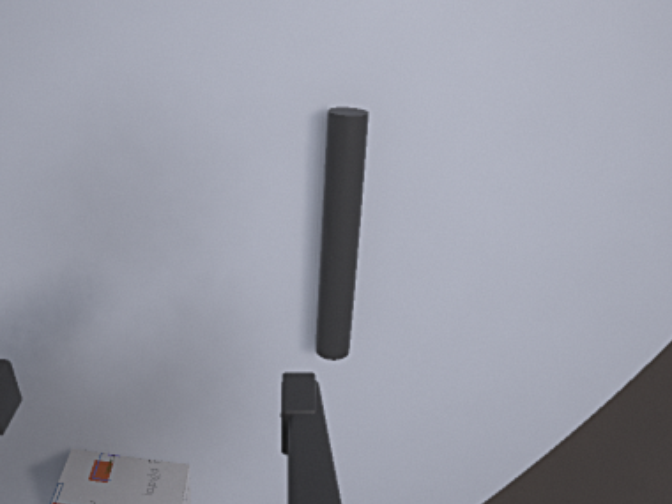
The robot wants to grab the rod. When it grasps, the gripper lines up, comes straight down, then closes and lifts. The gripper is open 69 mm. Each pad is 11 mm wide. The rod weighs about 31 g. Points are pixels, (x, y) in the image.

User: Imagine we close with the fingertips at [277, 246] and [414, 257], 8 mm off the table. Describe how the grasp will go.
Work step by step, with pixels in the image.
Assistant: Way in: clear.
The fingers overlap it by 11 mm from their tips.
Width at the pads: 19 mm
Once gripped, the pads press on it head-on.
Weight: about 31 g
Center of mass: [340, 241], 6 mm horizontally from the middle of where it's gripped
The pads can hold that.
Answer: It's held firmly, and lifts cleanly.
